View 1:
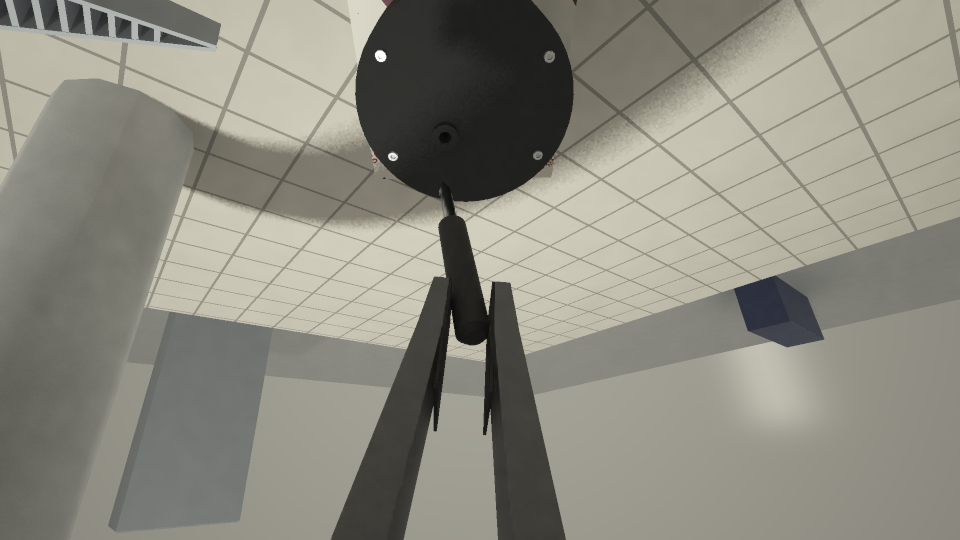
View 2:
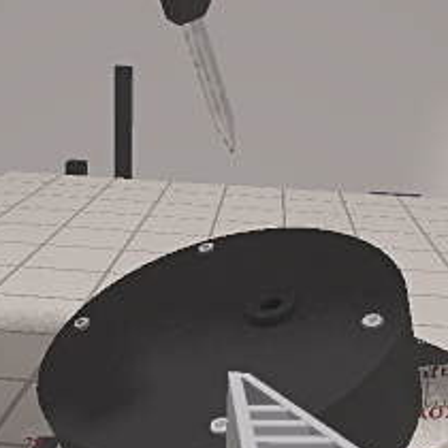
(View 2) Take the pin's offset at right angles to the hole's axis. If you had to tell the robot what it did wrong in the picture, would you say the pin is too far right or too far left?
I'd say it's too far right.
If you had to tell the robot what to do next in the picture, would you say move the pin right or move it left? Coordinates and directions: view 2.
I'd say move it left.
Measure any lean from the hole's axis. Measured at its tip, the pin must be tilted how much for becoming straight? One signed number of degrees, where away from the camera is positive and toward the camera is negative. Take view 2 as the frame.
+5.9°
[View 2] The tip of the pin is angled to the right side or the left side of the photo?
It is angled to the right side.
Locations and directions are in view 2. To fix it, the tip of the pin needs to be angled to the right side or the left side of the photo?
It needs to be angled to the left side.
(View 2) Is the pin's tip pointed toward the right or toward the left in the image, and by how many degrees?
Toward the right, 2.1°
